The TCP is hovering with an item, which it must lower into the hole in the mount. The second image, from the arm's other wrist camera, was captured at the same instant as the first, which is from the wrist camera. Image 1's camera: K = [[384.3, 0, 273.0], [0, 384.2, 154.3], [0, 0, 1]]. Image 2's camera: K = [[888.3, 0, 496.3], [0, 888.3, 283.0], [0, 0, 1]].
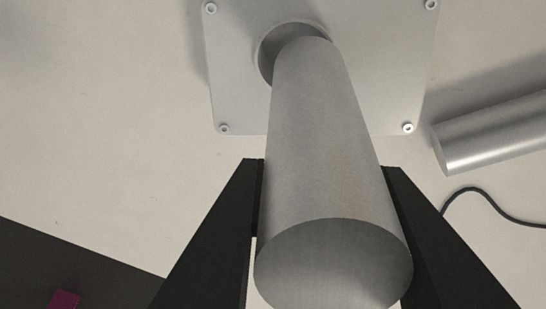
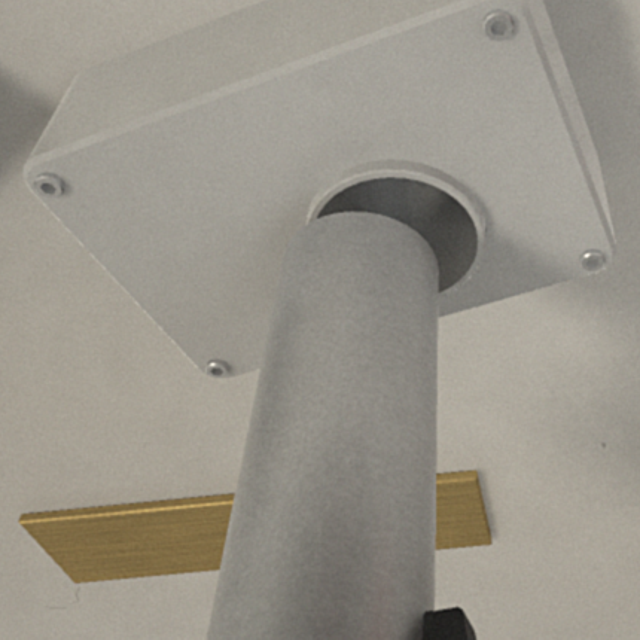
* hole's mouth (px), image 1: (294, 60)
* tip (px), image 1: (309, 71)
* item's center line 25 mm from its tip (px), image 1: (311, 96)
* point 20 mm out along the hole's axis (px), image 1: (295, 77)
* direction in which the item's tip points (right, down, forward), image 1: [0.04, -0.54, 0.84]
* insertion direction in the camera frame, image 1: [0.04, -0.54, 0.84]
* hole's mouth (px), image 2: (396, 243)
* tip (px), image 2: (360, 271)
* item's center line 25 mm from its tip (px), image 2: (350, 373)
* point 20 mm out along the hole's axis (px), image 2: (391, 317)
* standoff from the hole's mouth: 8 mm
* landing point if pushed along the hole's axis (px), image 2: (363, 243)
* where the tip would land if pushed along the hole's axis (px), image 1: (308, 64)

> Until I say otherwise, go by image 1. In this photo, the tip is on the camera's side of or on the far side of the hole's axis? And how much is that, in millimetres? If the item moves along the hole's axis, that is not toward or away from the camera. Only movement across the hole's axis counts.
3 mm to the far side

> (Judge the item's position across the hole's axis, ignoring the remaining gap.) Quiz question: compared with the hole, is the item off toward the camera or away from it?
Away from it
